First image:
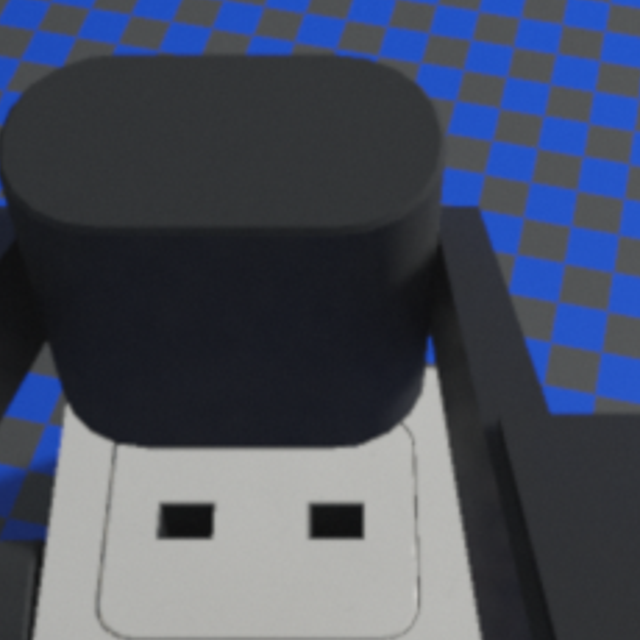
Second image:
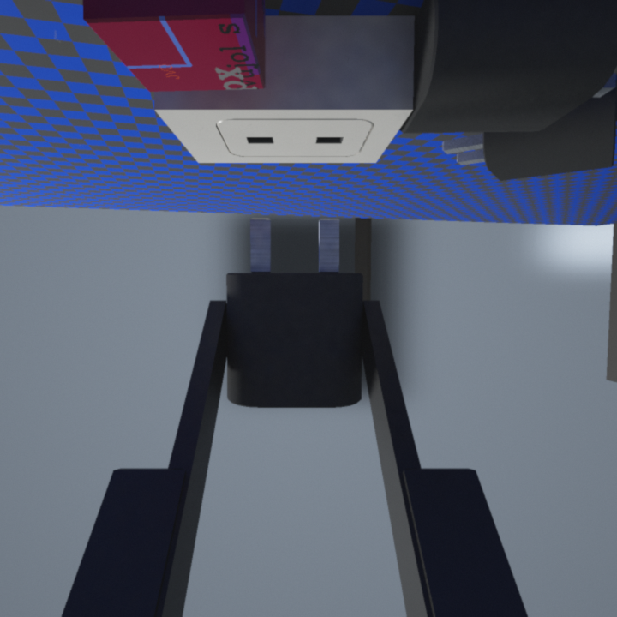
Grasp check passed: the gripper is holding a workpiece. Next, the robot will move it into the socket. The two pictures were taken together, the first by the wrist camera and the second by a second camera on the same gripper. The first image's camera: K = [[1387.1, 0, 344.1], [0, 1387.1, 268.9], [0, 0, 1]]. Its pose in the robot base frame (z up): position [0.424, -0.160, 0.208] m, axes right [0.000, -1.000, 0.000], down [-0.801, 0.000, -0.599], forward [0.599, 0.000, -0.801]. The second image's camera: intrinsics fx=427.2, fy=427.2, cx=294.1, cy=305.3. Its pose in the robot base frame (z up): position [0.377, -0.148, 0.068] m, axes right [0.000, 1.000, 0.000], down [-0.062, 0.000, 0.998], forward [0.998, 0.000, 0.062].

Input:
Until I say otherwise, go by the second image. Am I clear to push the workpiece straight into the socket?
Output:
Yes. It's lined up and straight, so push it straight in.
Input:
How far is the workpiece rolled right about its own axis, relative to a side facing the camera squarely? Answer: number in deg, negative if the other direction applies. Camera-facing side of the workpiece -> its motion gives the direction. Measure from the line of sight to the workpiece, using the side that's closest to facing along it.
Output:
0
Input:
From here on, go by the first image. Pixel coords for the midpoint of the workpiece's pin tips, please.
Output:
(251, 437)
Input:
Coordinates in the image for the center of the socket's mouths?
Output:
(261, 521)
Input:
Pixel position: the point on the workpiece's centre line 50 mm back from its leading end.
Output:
(227, 191)
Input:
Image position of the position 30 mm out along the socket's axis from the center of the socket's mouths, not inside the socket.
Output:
(249, 415)
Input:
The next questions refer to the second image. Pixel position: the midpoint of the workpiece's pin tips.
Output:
(294, 218)
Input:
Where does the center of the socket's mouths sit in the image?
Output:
(294, 140)
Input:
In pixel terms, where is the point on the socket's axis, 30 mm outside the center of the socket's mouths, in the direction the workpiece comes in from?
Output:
(294, 235)
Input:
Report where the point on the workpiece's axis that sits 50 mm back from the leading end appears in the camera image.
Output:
(294, 372)
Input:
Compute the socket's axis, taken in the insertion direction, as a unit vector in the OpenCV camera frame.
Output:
[0.00, -1.00, -0.06]
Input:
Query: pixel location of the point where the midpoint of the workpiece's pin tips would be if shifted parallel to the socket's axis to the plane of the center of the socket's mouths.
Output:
(294, 140)
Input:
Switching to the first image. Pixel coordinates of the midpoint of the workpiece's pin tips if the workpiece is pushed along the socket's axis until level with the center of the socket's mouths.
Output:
(260, 522)
